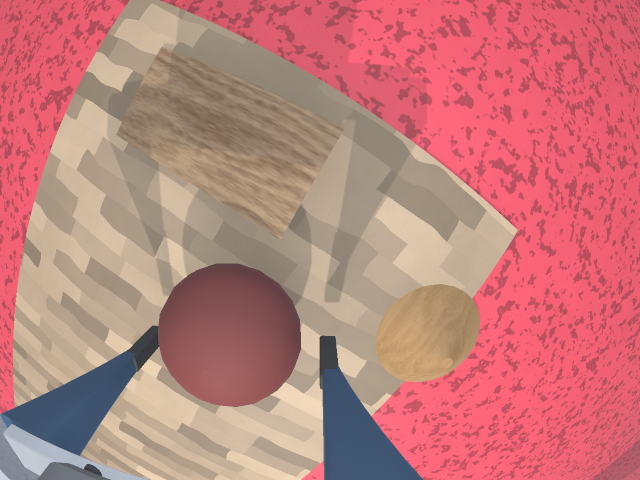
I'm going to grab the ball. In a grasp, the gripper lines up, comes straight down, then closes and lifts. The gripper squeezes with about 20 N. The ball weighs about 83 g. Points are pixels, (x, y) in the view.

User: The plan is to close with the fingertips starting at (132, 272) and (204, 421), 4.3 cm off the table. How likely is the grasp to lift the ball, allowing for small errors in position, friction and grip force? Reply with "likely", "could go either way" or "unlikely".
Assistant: unlikely
